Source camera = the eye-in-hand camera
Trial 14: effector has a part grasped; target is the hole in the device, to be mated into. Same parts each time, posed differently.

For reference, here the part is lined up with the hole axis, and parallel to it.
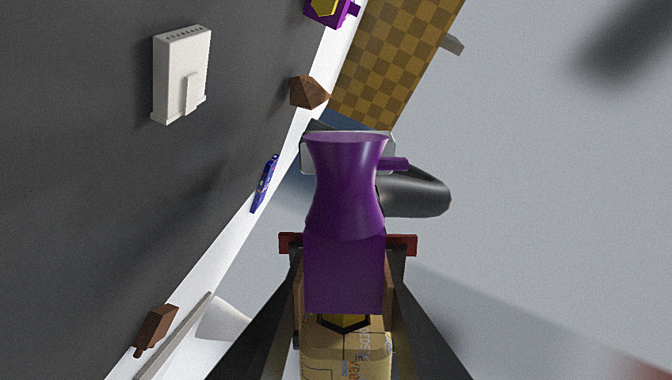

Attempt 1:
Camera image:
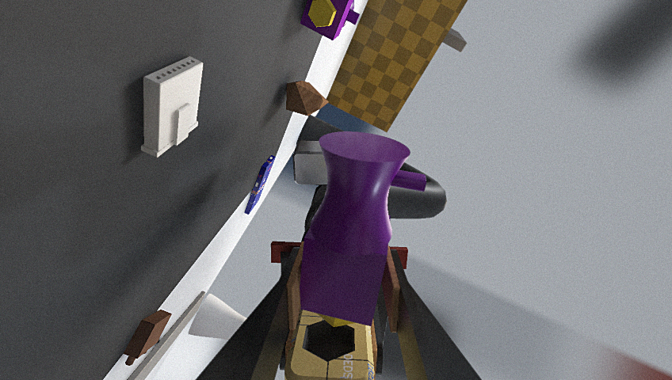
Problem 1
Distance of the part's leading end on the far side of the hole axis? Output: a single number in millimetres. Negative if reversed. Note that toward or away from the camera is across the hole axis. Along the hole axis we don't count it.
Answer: 2.2
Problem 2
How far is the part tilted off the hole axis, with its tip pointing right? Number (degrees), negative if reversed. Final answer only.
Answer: -5
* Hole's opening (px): (329,337)
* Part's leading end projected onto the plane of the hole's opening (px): (337,333)
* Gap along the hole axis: 11.8 mm

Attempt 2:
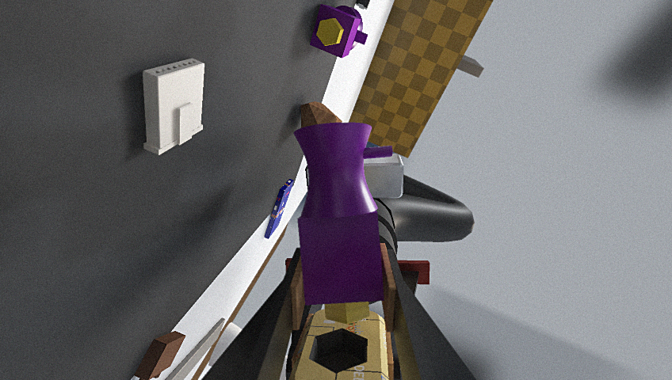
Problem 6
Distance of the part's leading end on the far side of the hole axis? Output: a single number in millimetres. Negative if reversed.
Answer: 5.7
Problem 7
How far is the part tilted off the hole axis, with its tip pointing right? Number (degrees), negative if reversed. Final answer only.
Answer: 3
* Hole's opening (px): (339,348)
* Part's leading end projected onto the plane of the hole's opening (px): (348,337)
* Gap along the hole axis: 10.8 mm

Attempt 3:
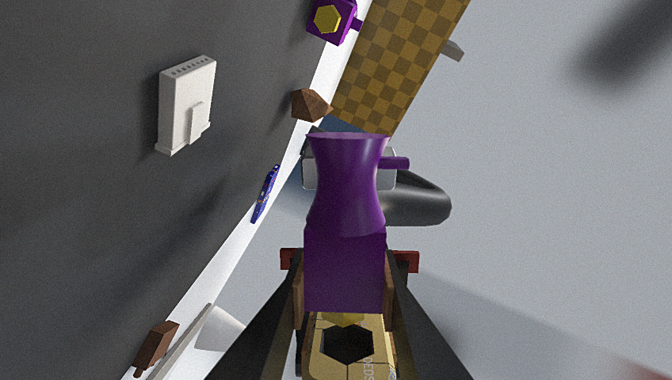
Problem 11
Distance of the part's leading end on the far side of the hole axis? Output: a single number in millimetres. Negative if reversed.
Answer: 3.0
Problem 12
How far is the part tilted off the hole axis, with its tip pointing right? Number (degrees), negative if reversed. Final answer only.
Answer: 0
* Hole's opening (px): (346,341)
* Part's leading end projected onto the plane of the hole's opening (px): (342,335)
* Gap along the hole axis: 10.9 mm

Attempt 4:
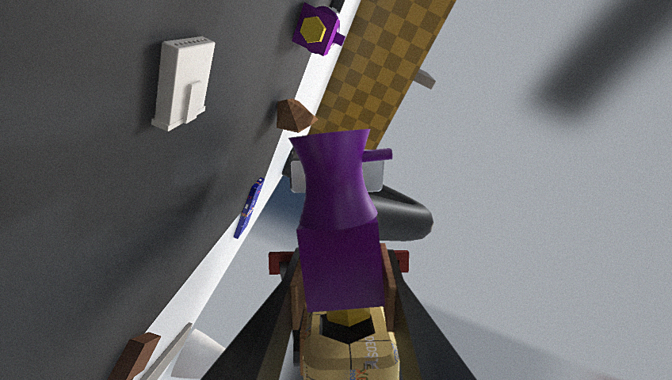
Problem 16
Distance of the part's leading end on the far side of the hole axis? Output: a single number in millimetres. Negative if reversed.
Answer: 1.9
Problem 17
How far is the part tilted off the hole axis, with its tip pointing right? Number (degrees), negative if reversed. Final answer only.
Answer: 6
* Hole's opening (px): (346,323)
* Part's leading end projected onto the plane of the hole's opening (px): (349,320)
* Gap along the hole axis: 3.6 mm

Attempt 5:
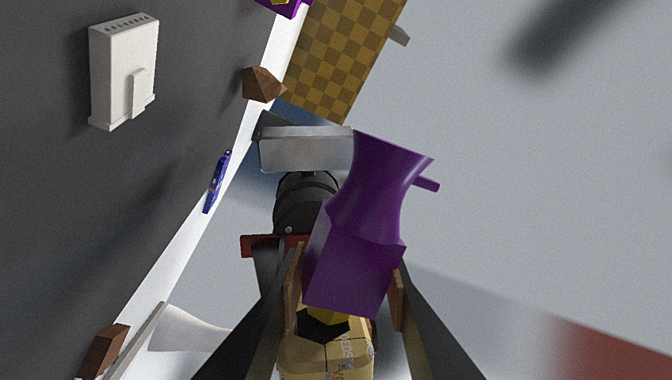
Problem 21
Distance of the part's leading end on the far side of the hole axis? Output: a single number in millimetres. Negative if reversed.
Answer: 2.8
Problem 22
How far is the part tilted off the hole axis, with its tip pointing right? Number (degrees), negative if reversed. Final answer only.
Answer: -19
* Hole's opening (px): (321,321)
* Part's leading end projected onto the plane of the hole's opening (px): (325,315)
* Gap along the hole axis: 2.8 mm

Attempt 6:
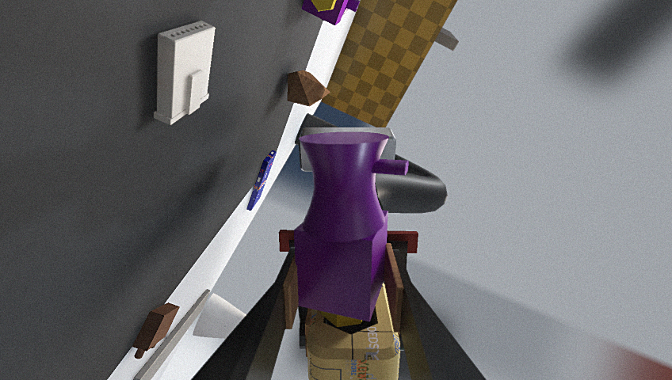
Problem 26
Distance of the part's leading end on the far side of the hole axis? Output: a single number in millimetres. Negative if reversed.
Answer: 0.0
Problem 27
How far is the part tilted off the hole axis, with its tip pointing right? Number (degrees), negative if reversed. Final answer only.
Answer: 0
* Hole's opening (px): (350,312)
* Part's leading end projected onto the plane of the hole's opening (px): (344,312)
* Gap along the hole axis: 0.2 mm

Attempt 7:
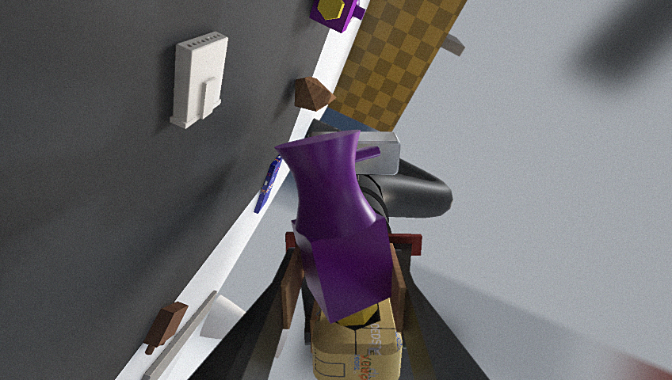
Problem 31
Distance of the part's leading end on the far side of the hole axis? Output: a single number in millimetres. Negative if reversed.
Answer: -4.2
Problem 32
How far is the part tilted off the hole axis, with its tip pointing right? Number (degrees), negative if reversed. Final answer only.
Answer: 12
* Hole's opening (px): (354,310)
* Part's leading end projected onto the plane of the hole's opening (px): (354,317)
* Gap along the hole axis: 2.5 mm
